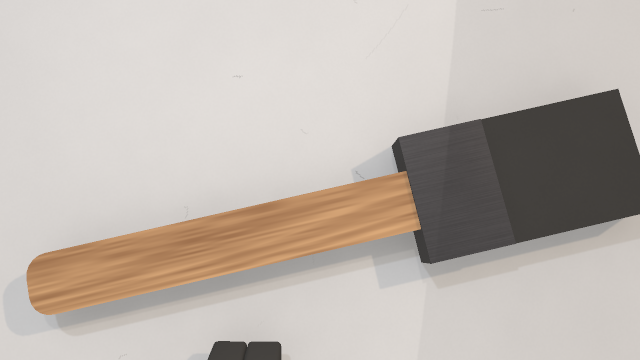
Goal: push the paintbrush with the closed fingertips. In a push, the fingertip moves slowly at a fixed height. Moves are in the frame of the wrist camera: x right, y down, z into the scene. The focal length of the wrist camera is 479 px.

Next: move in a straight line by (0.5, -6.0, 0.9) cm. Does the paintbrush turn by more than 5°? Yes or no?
Yes
